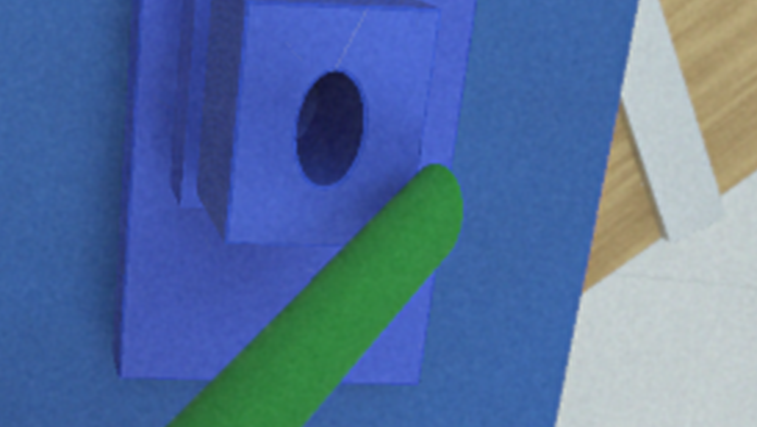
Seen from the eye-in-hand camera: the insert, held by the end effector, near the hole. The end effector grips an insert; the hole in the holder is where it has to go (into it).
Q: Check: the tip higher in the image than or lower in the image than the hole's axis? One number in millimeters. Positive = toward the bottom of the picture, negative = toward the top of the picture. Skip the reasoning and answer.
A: 8.9
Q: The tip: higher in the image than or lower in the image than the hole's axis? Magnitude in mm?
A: Lower, 8.9 mm
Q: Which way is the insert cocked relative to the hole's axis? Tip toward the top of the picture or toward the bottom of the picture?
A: Up
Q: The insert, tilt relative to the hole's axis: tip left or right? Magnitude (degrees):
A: Right, 33.2°
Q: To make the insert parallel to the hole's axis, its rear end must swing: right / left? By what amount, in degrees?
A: Right, 33.2°
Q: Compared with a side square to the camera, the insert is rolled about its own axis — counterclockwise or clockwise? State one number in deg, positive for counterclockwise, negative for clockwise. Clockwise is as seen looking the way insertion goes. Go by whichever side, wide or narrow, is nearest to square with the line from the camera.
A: 33.6
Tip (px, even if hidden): (434, 212)
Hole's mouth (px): (330, 130)
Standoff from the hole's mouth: 3.1 mm
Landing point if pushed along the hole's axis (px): (426, 206)
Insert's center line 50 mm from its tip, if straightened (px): (597, 354)
